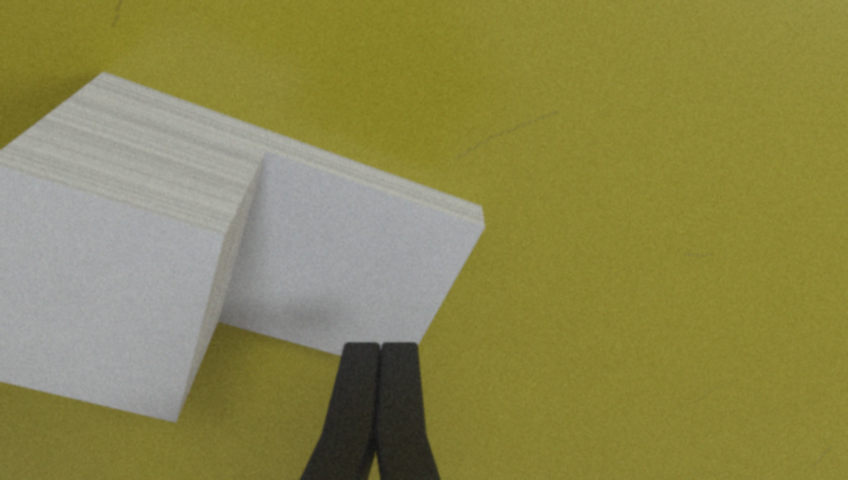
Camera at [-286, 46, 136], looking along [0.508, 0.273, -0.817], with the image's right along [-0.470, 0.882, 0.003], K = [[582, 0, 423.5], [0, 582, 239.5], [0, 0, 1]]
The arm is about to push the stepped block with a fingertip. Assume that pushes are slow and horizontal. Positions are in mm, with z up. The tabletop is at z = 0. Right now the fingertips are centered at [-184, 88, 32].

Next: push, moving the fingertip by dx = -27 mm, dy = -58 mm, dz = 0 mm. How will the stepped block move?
It slides, and turns counterclockwise by about 25° (seen from above).
